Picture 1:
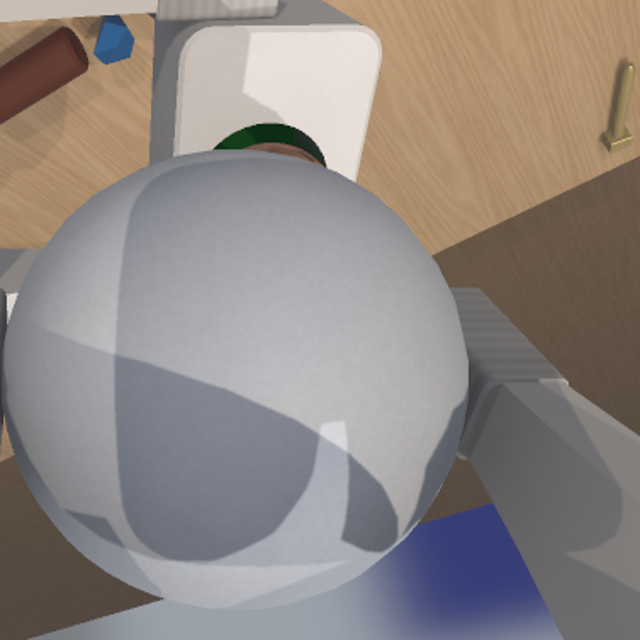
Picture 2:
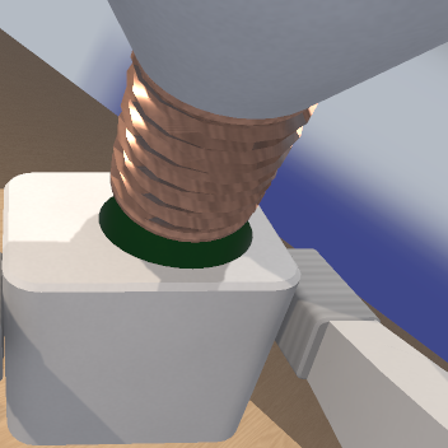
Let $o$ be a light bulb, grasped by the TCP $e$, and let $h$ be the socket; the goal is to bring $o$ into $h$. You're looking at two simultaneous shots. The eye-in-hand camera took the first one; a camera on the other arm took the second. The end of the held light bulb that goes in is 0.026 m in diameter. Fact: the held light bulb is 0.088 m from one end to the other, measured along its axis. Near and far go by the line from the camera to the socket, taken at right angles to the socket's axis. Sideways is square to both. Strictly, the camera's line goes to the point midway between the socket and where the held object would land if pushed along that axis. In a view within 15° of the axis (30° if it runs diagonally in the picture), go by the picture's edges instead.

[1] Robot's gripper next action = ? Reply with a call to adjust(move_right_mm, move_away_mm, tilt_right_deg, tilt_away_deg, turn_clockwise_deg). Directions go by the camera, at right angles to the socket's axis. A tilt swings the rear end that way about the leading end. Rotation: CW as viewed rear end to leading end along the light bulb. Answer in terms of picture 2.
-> adjust(0.0, 0.0, -6, 18, 0)
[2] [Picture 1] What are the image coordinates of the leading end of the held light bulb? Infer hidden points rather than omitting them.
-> (269, 205)
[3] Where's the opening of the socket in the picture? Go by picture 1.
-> (260, 190)
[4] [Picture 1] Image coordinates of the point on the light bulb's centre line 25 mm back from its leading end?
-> (254, 261)
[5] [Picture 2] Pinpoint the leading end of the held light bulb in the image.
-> (182, 185)
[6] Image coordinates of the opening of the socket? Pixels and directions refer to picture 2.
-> (174, 222)
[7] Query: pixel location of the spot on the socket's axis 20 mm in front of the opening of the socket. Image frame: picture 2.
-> (197, 113)
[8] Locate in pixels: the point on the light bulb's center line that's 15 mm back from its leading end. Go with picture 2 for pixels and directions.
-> (208, 115)
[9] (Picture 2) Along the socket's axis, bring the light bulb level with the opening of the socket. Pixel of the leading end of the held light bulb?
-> (174, 222)
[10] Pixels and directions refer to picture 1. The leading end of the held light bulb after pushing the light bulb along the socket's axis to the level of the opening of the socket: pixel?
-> (260, 190)
